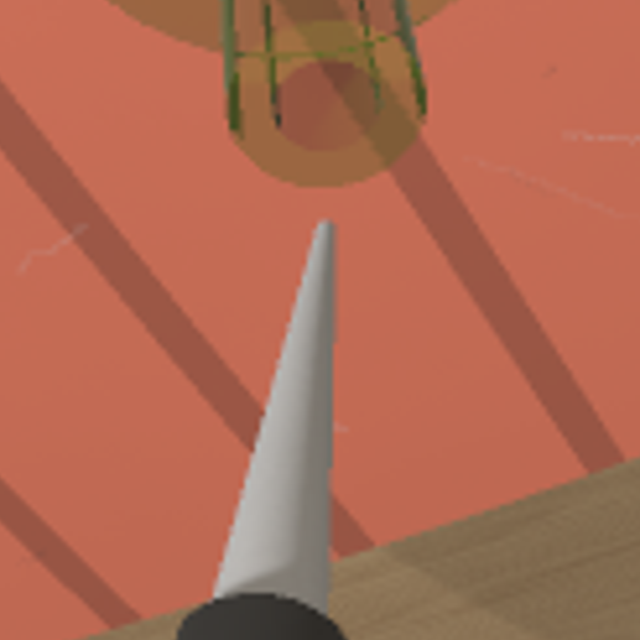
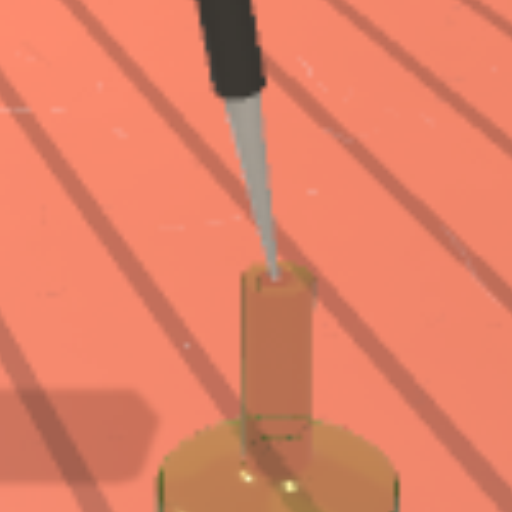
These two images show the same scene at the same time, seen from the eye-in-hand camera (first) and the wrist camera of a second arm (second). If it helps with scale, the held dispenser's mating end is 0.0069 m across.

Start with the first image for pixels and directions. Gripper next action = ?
Tilt the held dispenser's tail end 9 degrees right, pivoting on its tip. Move the held dispenser 1.1 mm right and 7.6 mm towards the camera. Then push it straight in.
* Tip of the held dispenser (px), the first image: (326, 228)
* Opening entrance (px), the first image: (326, 106)
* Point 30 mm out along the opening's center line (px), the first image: (366, 393)
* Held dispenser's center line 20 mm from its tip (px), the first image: (297, 422)
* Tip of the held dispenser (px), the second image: (275, 278)
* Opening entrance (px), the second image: (277, 278)
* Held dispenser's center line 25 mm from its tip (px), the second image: (252, 156)
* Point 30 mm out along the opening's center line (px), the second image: (277, 131)
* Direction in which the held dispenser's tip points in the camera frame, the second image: [0.18, 0.94, 0.29]
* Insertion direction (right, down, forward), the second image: [0.01, 0.96, 0.29]
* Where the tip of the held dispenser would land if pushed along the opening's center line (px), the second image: (275, 297)
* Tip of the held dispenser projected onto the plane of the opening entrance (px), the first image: (322, 195)
